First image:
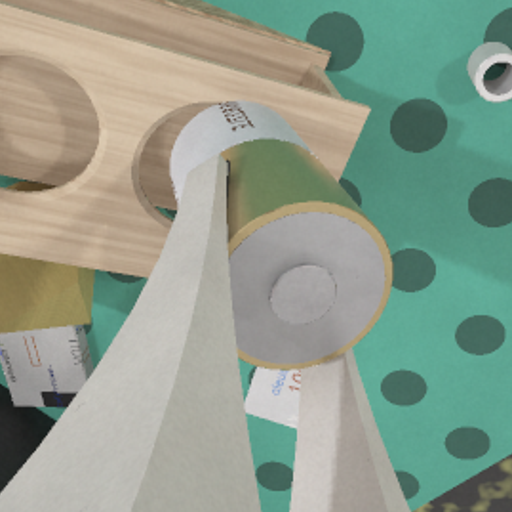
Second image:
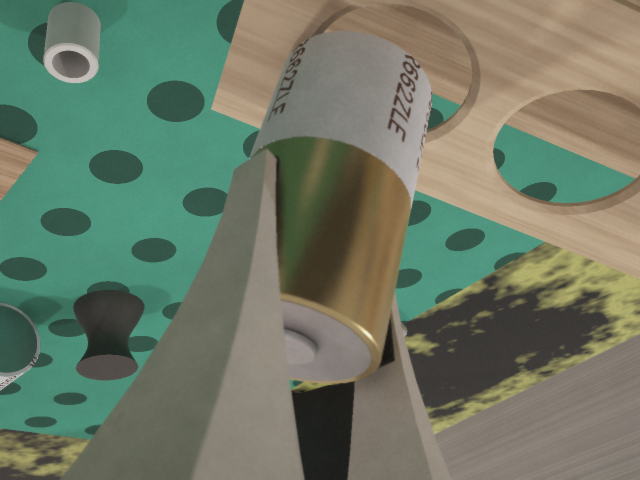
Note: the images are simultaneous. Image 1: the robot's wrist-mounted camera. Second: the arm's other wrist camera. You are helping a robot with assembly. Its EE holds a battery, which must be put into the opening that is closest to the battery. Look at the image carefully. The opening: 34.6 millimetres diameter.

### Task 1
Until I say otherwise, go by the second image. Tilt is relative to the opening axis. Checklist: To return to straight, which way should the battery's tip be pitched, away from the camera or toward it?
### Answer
The tip should be pitched 7° away from the camera.

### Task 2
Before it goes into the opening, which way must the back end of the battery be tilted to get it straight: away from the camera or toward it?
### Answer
The back end must be tilted 7° toward the camera.

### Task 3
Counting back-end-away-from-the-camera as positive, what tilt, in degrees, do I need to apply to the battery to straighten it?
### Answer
-7 degrees

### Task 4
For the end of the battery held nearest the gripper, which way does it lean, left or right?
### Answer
left

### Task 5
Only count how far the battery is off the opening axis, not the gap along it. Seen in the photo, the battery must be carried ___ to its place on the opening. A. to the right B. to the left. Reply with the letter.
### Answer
A

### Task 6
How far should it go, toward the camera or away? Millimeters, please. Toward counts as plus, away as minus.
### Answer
+3 mm

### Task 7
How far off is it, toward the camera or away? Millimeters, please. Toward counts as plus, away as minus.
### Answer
-3 mm

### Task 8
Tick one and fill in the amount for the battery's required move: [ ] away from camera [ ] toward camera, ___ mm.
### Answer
Toward camera, 3 mm
